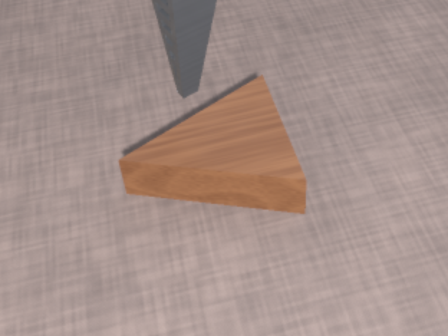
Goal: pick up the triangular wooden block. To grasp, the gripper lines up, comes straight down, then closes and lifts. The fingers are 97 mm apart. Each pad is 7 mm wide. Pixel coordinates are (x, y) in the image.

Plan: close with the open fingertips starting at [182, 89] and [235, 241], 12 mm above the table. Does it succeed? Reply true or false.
true
